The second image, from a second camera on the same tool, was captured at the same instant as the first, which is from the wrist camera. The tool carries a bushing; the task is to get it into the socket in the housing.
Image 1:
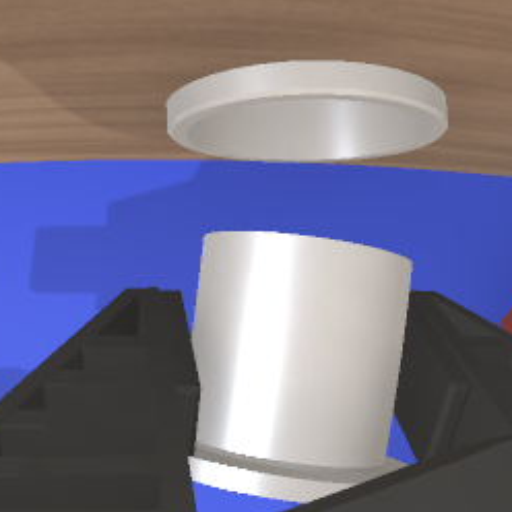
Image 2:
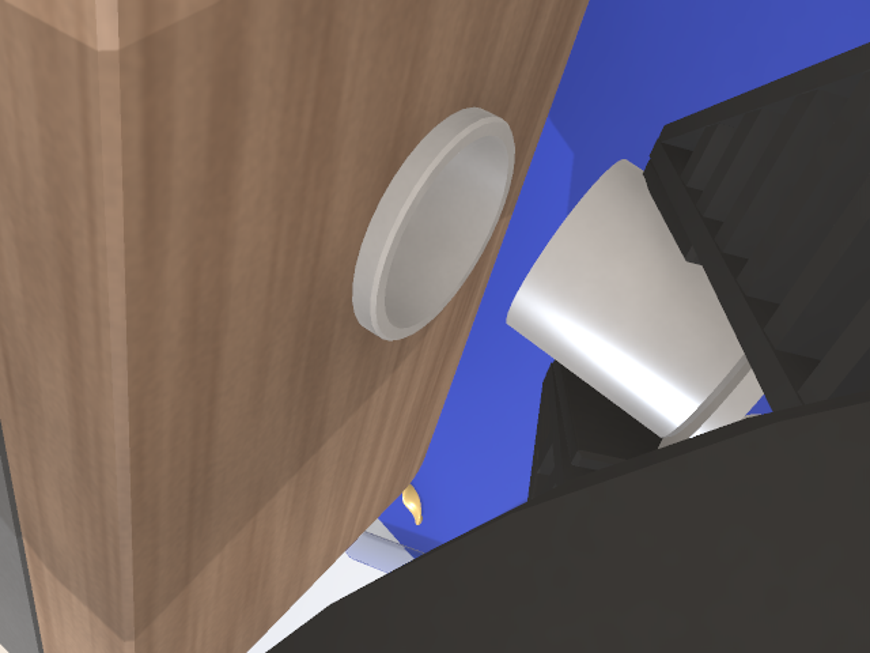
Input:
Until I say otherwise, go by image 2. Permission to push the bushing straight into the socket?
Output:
No. Tilt the bushing's tail end 6 degrees toward the top of the picture and 4 degrees to the near side, pivoting on its leading end. Move the bushing 5 mm toward the bottom of the picture and 6 mm to the near side. Then push it straight in.
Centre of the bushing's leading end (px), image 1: [308, 250]
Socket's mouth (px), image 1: [308, 134]
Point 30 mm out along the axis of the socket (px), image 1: [311, 457]
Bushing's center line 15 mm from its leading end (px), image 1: [289, 396]
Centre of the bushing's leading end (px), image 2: [566, 245]
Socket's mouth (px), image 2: [450, 236]
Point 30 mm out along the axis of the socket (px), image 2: [711, 382]
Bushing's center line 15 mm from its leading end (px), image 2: [683, 326]
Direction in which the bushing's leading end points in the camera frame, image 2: [-0.78, -0.59, 0.22]
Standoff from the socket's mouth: 10 mm
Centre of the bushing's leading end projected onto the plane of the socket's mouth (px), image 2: [488, 204]
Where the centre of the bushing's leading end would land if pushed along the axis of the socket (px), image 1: [304, 152]
